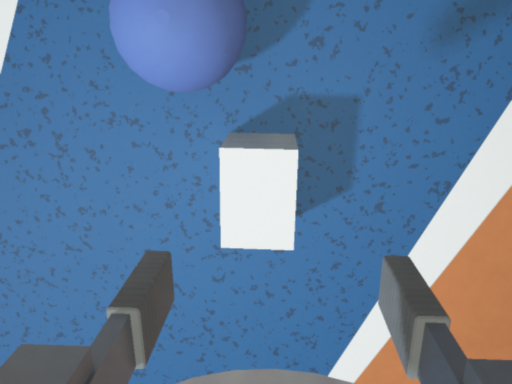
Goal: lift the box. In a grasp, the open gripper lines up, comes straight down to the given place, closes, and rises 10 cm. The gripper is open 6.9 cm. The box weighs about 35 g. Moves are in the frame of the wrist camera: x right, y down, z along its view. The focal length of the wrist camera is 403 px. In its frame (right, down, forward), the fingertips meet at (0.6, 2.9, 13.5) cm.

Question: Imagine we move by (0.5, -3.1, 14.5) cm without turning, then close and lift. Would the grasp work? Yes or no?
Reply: Yes
